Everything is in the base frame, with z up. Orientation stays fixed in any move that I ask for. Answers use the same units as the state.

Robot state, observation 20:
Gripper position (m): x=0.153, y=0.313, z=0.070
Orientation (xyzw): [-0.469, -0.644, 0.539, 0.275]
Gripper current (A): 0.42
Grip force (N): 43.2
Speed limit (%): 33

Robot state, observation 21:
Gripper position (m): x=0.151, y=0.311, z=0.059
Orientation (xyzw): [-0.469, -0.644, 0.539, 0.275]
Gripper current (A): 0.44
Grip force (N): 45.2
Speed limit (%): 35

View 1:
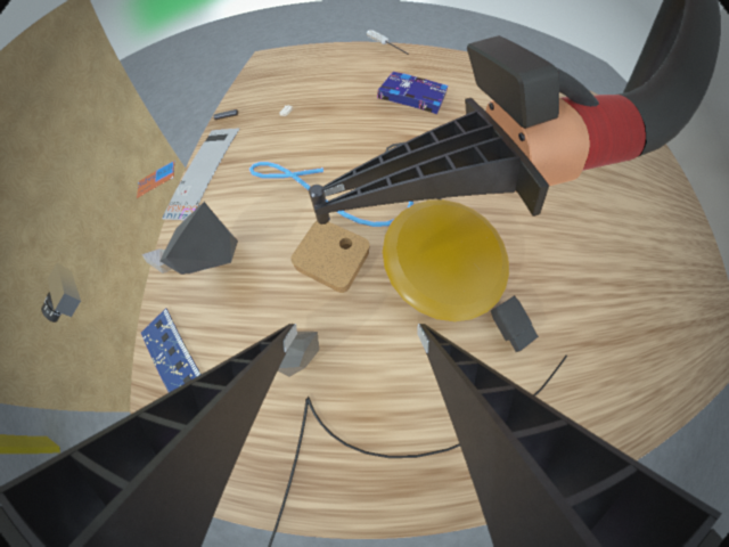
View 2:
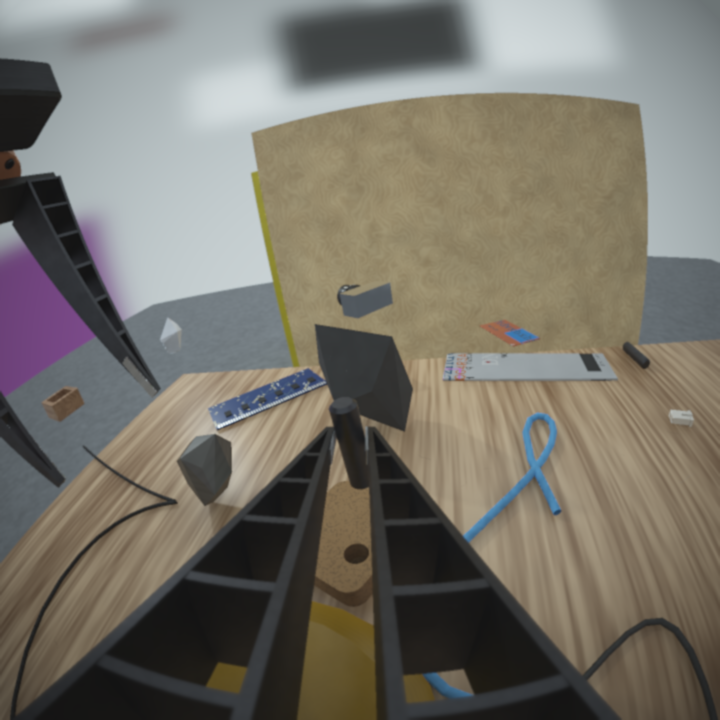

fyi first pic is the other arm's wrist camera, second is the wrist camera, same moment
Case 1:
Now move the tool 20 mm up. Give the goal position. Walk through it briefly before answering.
Now at x=0.151, y=0.311, z=0.059
Move by x=0.000, y=0.000, z=0.020
x: 0.151 + 0.000 = 0.151
y: 0.311 + 0.000 = 0.311
z: 0.059 + 0.020 = 0.079
Answer: x=0.151, y=0.311, z=0.079
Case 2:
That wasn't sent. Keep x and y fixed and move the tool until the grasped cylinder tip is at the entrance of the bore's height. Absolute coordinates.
x=0.151, y=0.311, z=0.033
